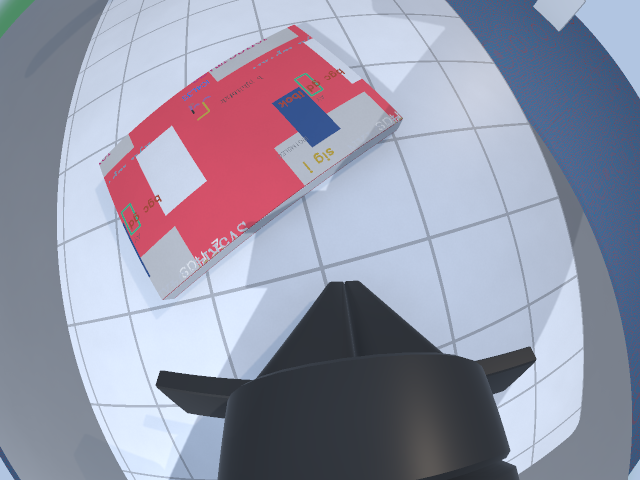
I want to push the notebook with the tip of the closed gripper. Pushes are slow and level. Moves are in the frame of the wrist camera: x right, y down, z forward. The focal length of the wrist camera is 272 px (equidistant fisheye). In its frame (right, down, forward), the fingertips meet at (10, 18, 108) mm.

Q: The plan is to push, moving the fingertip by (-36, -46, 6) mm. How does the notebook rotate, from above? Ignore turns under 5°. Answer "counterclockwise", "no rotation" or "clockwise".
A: no rotation

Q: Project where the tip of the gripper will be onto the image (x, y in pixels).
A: (258, 175)

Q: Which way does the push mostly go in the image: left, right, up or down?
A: up

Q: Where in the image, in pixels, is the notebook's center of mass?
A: (232, 137)

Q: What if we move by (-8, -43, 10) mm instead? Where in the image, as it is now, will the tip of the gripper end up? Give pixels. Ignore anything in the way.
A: (323, 181)

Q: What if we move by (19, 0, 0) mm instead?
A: (389, 283)

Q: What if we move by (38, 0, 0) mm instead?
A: (431, 282)
